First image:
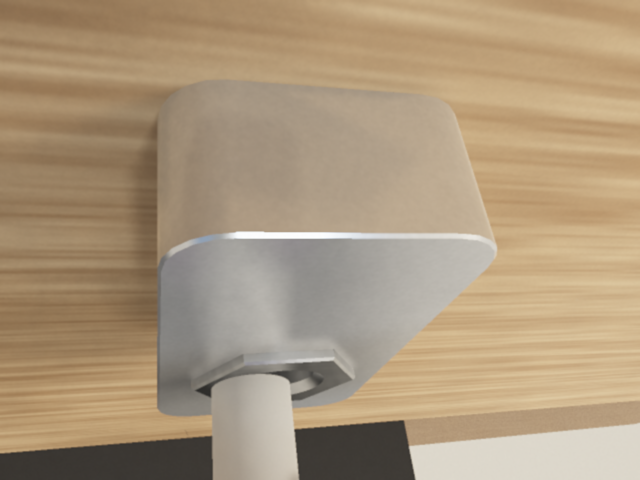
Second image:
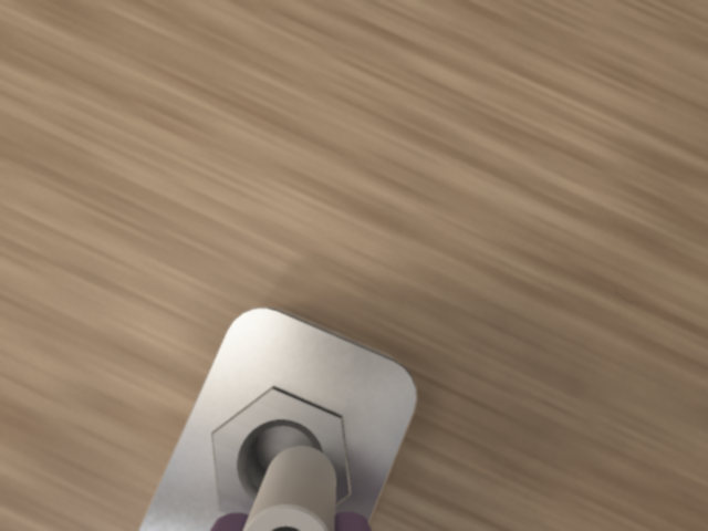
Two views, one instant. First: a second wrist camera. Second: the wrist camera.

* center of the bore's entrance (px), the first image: [276, 384]
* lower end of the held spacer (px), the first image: [250, 387]
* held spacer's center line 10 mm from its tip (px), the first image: [254, 450]
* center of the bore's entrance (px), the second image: [280, 464]
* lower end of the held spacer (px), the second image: [300, 481]
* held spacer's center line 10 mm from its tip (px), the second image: [296, 502]
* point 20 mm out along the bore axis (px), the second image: [265, 498]
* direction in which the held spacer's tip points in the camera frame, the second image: [-0.02, 0.03, 1.00]
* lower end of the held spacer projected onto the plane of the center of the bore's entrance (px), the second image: [301, 480]
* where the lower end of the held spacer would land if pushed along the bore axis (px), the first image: [250, 384]

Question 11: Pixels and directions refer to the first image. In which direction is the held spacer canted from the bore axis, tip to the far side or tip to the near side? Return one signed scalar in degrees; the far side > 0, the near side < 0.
+3

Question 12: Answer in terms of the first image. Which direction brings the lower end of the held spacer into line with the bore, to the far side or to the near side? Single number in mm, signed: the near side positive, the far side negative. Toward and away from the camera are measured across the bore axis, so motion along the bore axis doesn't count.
-2.1

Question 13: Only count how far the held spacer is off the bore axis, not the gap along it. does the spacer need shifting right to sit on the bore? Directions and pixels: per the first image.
yes

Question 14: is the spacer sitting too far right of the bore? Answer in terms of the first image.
no
